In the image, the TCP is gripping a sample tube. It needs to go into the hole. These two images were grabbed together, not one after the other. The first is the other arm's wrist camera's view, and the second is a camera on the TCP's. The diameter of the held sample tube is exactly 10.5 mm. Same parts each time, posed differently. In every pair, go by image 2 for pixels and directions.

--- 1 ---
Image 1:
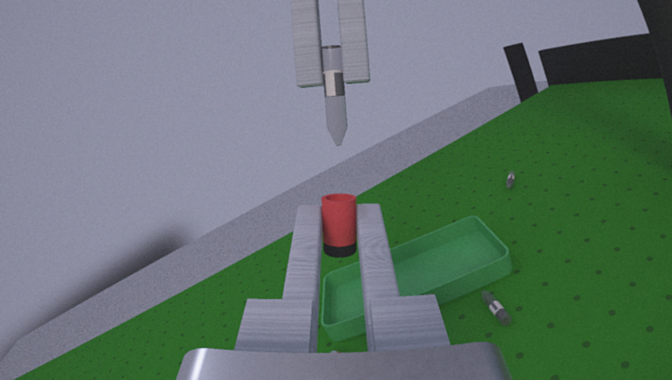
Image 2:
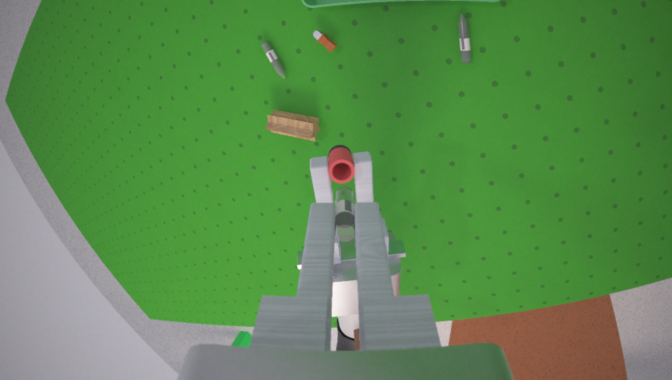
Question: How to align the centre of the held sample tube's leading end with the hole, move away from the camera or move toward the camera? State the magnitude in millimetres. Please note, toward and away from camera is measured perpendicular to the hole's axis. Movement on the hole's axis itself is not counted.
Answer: 1.4 mm away

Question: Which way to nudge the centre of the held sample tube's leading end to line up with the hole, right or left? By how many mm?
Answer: 0.7 mm left

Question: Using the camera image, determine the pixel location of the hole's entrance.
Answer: (341, 171)

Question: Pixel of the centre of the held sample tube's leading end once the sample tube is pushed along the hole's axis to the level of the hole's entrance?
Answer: (342, 169)

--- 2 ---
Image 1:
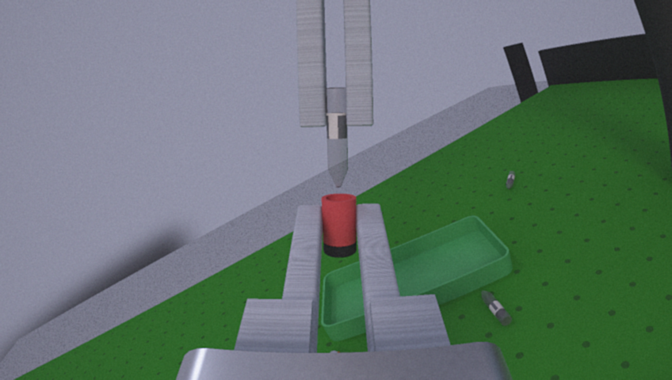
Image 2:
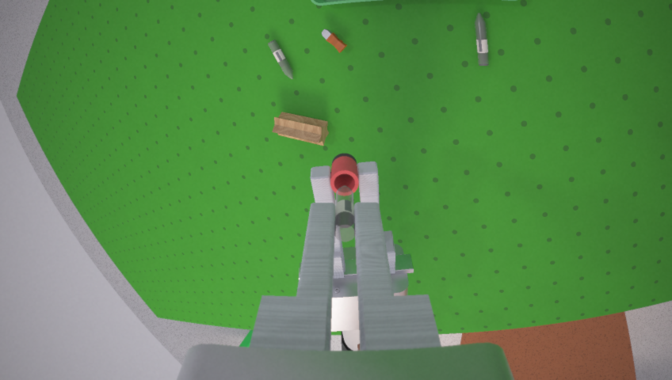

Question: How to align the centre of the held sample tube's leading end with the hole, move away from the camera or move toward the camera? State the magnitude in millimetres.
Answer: 0.0 mm

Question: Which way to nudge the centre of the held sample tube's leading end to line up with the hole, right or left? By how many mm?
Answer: 0.0 mm

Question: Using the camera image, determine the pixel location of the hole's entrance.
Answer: (344, 183)

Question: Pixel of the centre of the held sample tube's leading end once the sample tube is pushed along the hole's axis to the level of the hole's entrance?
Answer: (344, 183)

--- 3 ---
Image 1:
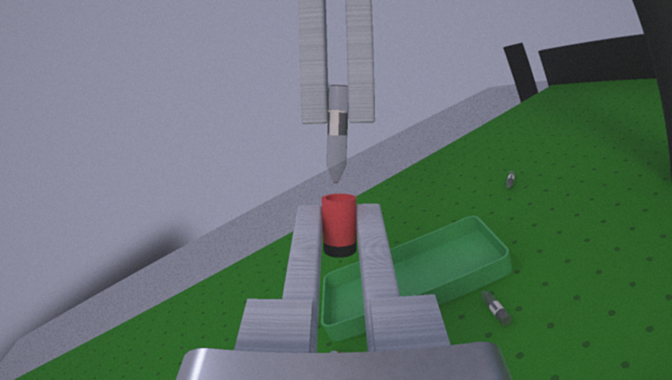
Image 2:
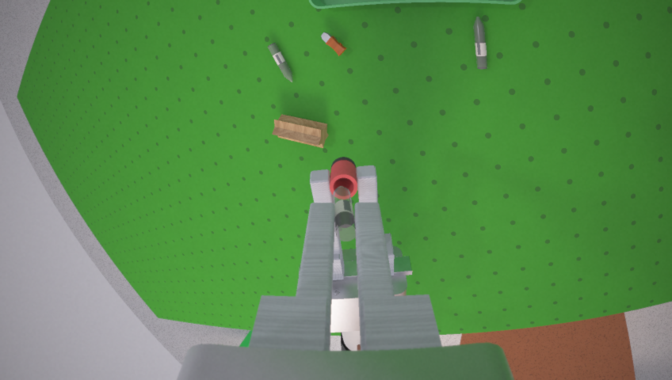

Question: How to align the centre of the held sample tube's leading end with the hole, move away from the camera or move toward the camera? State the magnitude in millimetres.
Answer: 3.2 mm away

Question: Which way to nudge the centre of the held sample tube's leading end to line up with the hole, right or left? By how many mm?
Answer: 1.8 mm right

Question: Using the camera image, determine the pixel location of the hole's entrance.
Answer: (343, 187)

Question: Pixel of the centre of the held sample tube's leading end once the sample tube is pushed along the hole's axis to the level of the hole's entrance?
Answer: (340, 182)
